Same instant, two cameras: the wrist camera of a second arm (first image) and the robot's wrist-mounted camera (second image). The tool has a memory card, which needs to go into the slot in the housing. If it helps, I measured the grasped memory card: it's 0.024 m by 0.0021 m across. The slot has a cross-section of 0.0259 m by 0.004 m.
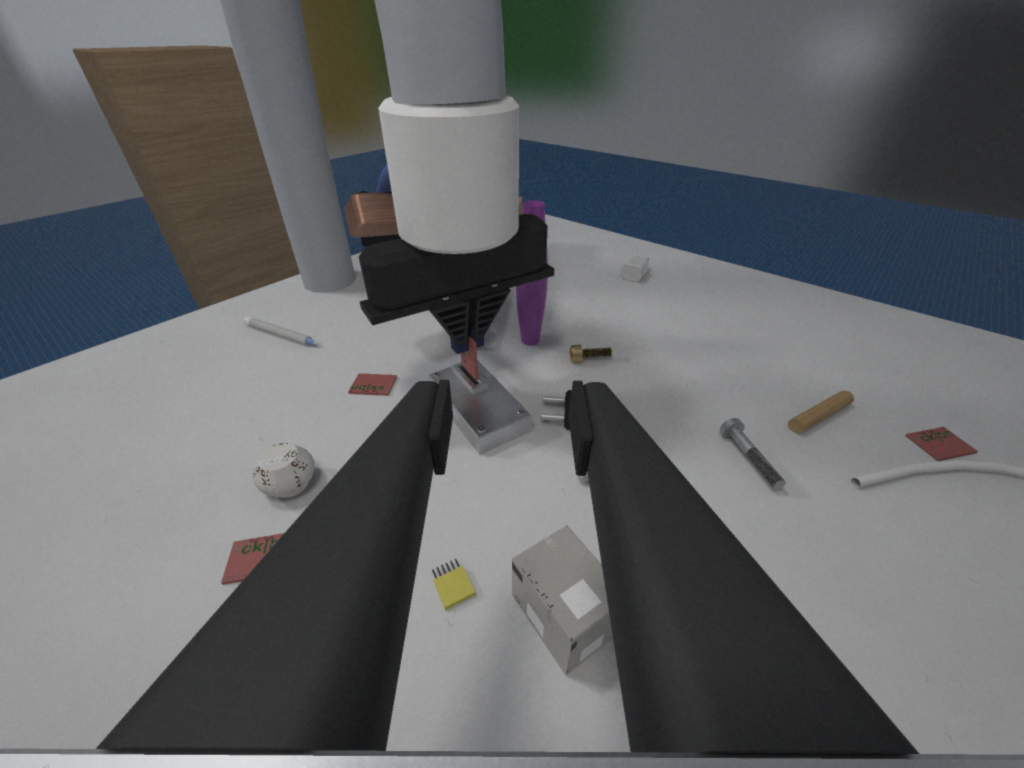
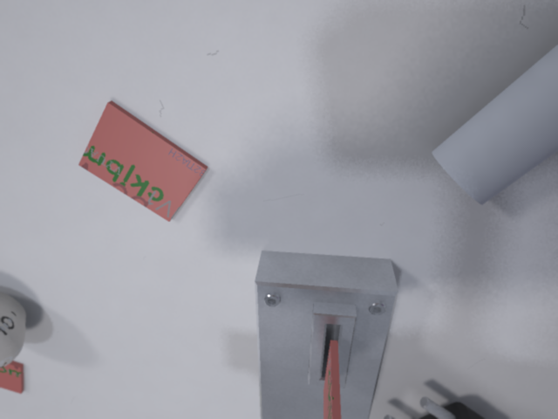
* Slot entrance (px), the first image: (469, 374)
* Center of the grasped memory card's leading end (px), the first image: (469, 371)
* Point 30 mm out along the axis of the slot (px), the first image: (466, 340)
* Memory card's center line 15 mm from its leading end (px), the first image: (468, 355)
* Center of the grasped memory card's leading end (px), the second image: (330, 365)
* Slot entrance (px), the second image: (330, 354)
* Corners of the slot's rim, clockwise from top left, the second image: (326, 325), (340, 326), (333, 380), (321, 378)
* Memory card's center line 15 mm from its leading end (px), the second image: (331, 413)
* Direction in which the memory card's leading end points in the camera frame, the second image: [0.11, -0.52, 0.85]
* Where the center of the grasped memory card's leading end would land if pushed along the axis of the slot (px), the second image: (330, 357)
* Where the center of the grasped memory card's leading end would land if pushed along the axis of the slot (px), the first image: (470, 375)

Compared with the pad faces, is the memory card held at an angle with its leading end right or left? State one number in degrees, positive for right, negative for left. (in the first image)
0

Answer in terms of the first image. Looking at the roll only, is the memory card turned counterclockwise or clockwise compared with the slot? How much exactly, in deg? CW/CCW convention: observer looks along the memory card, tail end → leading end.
Clockwise, 1°

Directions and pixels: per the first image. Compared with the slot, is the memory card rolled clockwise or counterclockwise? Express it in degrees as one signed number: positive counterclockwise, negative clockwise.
-1

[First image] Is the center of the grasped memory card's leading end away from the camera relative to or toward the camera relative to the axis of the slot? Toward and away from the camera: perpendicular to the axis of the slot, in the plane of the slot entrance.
Toward

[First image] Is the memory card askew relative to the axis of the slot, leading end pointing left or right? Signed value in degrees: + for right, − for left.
0

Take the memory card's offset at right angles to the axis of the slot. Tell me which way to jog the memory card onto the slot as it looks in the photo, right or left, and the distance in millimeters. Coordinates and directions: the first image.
Left, 0.7 millimeters

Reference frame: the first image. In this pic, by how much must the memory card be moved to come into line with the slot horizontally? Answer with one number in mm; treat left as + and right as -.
+0.7 mm
